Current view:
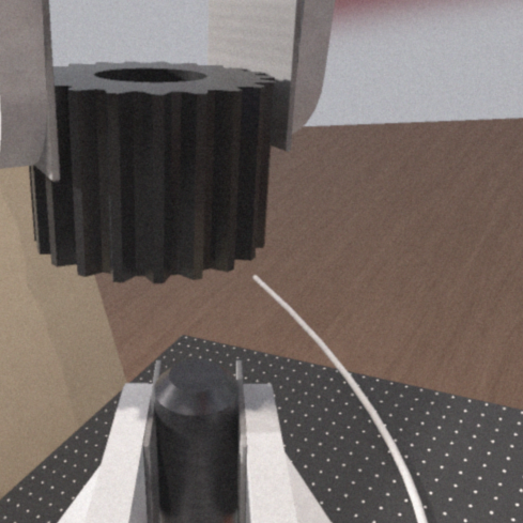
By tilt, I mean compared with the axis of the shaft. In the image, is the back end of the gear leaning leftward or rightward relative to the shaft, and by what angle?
Rightward, 2°
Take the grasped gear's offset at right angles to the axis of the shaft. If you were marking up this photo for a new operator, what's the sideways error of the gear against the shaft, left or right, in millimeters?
Left, 5.1 mm
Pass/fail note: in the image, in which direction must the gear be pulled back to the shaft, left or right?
Right
